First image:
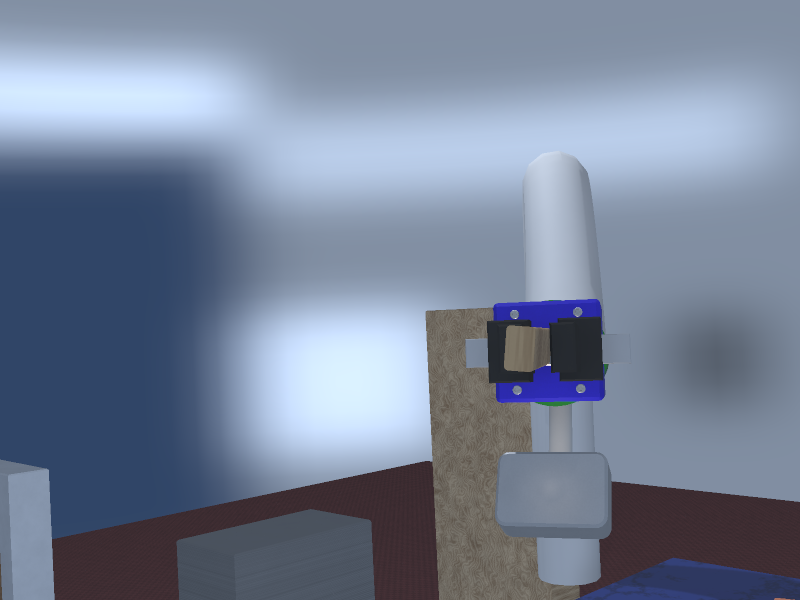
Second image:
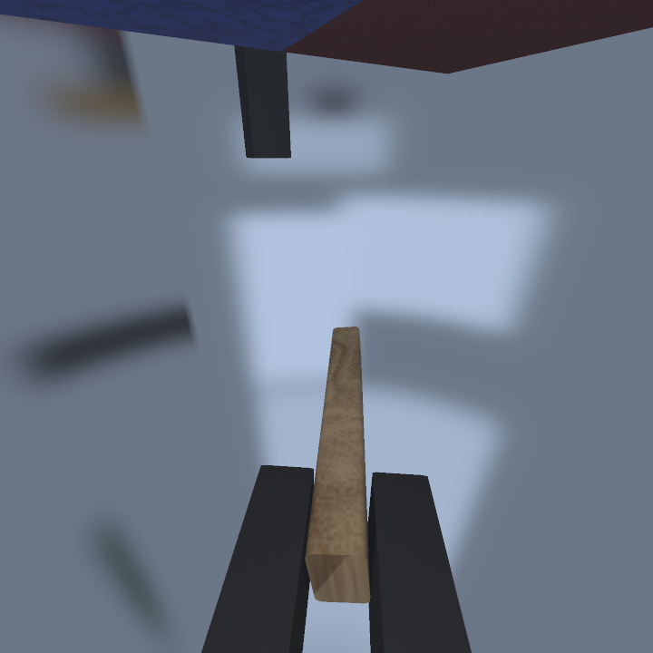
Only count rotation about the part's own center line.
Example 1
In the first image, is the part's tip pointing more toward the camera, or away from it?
toward
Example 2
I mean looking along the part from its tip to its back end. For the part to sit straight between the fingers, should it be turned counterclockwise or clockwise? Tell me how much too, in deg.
counterclockwise, 6 degrees
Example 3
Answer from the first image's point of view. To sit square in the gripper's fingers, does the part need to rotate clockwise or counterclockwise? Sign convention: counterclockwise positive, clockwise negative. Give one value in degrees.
6
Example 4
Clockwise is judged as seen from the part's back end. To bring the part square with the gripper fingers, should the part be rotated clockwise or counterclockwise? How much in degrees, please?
clockwise, 6 degrees
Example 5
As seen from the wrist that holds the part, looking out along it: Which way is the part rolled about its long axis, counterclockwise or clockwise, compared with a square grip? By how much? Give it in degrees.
counterclockwise, 6 degrees
